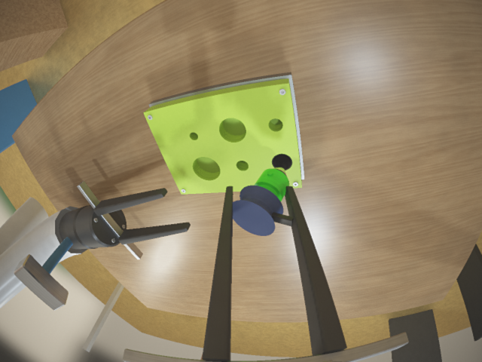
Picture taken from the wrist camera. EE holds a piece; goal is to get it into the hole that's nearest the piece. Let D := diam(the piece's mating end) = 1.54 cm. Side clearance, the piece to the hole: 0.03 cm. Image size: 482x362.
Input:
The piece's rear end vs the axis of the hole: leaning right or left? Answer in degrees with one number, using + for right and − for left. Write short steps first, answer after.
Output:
Tip at [281, 170]
50 mm back along its center line: [252, 217]
If it were straight, that would be at [276, 220]
The difference has a component of 24.9 px left
At about 1.63 px/mm, that's 24.9 / 1.63 = 15.3 mm
Its rear end leans asin(15.3 / 50) = 18° that way, so its tip points right
Answer: -18
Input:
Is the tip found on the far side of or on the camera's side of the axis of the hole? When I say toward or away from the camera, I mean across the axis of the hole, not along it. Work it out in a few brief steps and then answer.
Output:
Tip at [281, 170], hole at [282, 162]
Gap along the axis ≈ 19.5 mm
Pushed straight in, it lands at [282, 156]
Its miss has a component of 5.8 px towards the camera
Scale that way ≈ 0.99 px/mm
Offset = 5.8 / 0.99 = 5.9 mm
Answer: camera's side
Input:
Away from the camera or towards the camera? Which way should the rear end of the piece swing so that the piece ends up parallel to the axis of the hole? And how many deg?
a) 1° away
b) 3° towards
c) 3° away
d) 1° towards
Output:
b
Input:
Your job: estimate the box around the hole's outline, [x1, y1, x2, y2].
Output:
[272, 154, 291, 170]
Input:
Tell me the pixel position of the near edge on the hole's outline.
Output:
[282, 154]
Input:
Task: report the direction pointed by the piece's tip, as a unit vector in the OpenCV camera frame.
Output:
[0.48, -0.61, 0.63]
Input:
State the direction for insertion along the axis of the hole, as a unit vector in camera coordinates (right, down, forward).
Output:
[0.19, -0.63, 0.76]
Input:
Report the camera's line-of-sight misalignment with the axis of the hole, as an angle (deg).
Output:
35°
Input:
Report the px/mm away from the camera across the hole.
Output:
1.0
